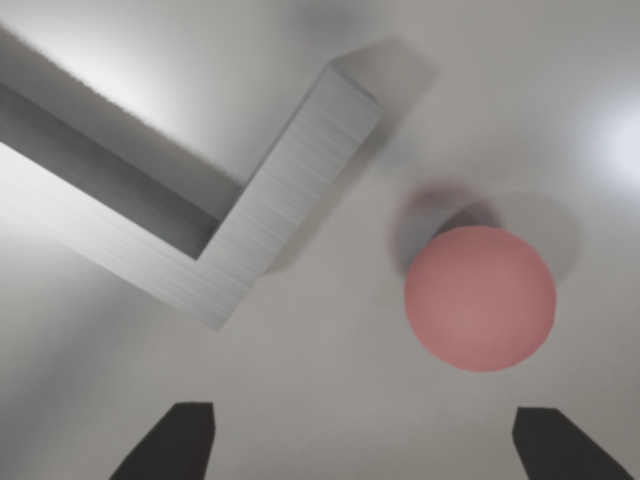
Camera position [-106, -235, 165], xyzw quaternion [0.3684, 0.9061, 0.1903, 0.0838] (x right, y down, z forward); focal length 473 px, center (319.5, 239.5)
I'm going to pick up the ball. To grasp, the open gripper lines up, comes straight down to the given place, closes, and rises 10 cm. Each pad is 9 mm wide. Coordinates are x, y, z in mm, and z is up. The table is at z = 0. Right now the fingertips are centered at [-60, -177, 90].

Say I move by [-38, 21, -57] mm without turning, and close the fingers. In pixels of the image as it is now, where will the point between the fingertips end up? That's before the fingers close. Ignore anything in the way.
[488, 251]

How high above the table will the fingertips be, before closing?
33 mm

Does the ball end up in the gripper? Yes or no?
No
